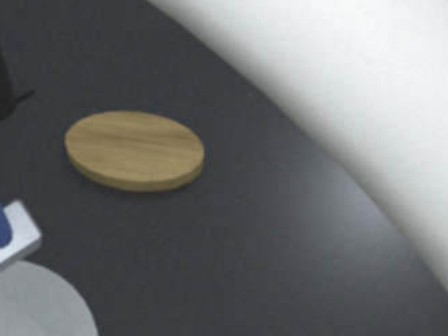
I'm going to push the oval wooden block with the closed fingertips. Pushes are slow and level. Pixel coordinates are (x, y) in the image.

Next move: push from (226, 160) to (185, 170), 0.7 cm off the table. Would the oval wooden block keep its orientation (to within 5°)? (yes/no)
no
